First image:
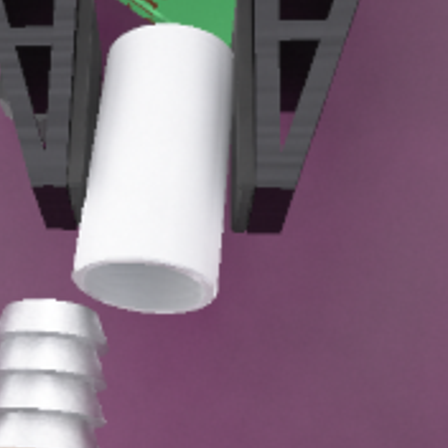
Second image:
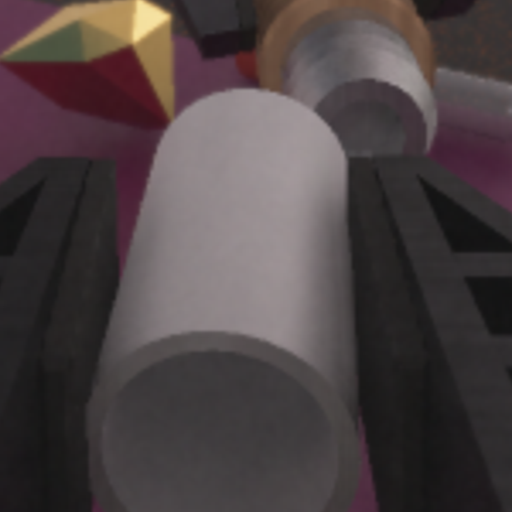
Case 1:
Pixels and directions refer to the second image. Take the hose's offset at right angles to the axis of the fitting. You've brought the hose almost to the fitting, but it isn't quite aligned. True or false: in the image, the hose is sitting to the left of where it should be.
True

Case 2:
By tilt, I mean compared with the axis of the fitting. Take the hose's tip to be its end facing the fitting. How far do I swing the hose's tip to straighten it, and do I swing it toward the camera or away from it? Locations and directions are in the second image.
4°, away from the camera

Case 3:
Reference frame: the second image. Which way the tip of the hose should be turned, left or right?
It should be turned to the left.

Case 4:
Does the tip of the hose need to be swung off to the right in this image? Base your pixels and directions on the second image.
No.

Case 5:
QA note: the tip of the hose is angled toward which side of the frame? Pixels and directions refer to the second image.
Right
